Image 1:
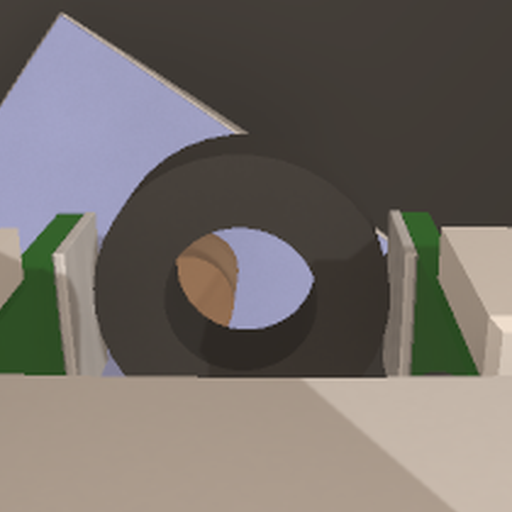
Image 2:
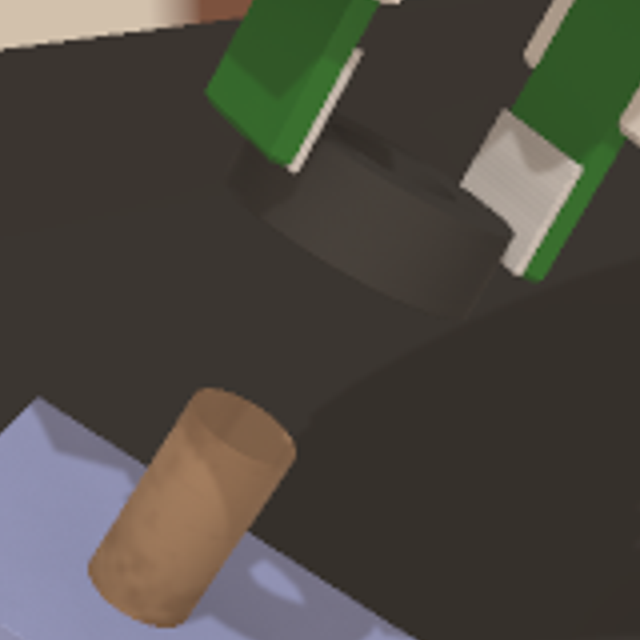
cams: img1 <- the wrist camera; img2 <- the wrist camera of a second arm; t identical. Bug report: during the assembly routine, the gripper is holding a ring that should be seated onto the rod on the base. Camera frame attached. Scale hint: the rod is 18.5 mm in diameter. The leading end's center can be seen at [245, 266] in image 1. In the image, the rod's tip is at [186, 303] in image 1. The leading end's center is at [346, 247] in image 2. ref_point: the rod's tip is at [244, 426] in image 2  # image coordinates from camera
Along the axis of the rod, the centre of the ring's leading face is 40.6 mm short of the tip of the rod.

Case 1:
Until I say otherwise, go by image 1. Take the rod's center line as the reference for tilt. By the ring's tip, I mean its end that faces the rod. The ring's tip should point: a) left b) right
a
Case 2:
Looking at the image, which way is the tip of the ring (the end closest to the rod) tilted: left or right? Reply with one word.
right
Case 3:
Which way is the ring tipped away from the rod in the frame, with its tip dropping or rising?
rising
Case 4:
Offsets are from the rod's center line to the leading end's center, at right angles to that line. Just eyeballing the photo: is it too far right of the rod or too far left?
It's too far right.
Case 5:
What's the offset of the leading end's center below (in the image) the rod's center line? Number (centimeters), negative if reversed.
-1.48
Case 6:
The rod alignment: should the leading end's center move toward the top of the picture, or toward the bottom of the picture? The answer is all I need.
down
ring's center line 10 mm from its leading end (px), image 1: [242, 291]
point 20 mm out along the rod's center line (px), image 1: [176, 329]
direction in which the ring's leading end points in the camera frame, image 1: [0.00, -0.37, 0.93]
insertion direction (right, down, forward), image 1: [-0.04, -0.21, 0.98]
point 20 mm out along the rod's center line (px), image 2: [309, 327]
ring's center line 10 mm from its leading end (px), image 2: [381, 185]
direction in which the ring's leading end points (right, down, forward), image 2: [-0.51, 0.81, 0.28]
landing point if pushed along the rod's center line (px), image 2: [206, 465]
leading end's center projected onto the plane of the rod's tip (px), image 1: [249, 227]
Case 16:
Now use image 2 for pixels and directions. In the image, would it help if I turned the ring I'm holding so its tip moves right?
No
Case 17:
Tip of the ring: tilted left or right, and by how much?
Right by 3.7°
